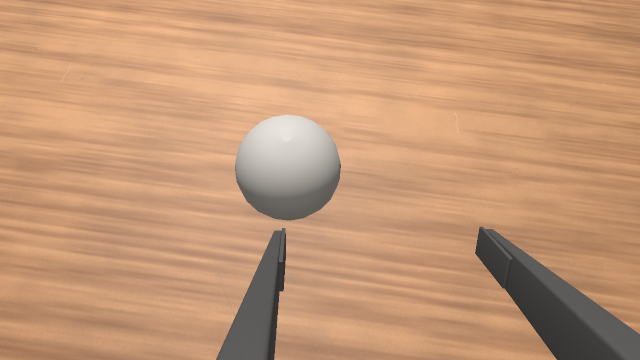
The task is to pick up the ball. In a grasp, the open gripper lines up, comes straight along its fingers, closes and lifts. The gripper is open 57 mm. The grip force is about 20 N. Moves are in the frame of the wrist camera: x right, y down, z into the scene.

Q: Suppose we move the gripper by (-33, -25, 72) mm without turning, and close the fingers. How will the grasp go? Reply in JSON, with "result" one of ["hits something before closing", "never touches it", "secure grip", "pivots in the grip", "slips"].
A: {"result": "secure grip"}

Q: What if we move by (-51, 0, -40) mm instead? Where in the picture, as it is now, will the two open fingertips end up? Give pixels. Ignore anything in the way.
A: (2, 273) and (299, 269)

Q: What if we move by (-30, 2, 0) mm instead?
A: (184, 248) and (377, 246)

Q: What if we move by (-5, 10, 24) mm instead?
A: (277, 260) and (437, 258)
